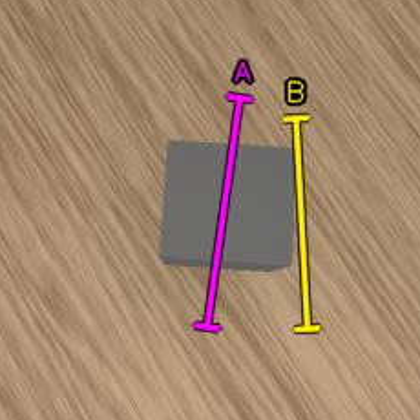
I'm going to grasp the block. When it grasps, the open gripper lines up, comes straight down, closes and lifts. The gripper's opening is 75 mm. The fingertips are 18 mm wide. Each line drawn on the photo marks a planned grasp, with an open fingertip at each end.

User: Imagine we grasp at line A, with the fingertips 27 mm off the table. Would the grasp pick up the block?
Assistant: Yes
